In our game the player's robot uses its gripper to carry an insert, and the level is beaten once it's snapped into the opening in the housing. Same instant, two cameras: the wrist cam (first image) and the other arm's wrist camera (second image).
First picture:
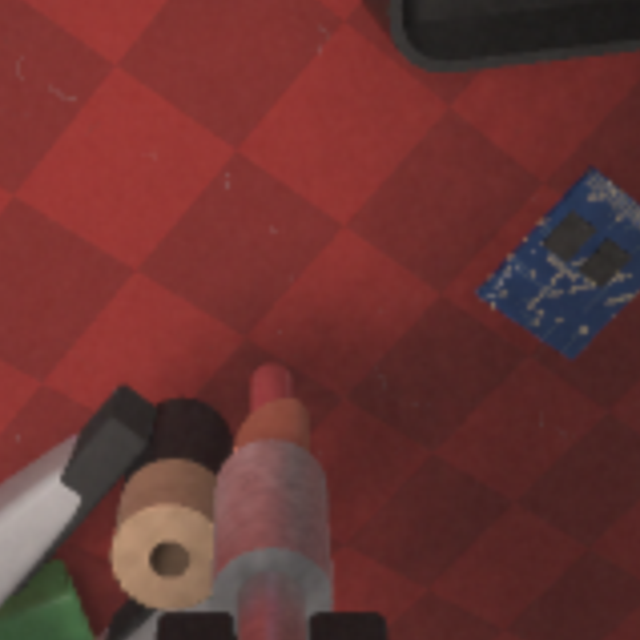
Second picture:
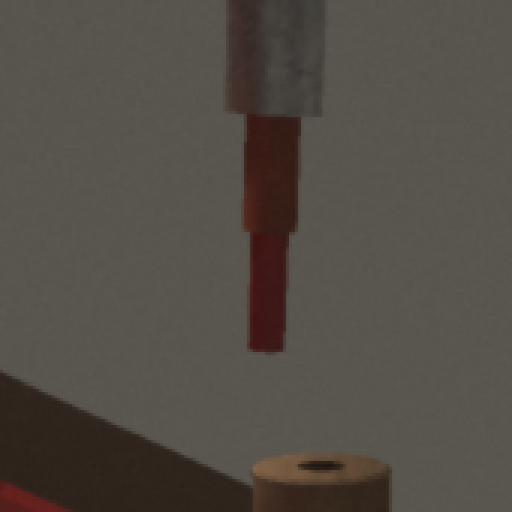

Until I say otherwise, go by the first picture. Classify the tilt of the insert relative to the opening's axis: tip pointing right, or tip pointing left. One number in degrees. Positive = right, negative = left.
0
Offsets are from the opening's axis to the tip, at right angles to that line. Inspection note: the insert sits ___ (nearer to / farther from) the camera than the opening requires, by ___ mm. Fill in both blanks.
Nearer to, 27.3 mm
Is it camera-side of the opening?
Yes.
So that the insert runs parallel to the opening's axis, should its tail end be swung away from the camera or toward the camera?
Toward
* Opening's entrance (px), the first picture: (169, 559)
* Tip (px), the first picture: (271, 381)
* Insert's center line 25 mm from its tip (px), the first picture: (271, 482)
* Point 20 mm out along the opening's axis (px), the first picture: (160, 634)
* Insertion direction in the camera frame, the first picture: [0.02, -0.49, 0.87]
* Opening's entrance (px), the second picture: (321, 465)
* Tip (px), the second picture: (266, 349)
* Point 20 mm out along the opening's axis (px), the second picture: (321, 267)
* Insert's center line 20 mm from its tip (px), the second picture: (271, 175)
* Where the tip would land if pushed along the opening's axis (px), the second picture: (267, 418)
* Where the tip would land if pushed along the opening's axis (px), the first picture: (271, 356)
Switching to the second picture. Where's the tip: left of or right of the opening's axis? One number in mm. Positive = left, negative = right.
6.2
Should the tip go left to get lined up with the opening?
No
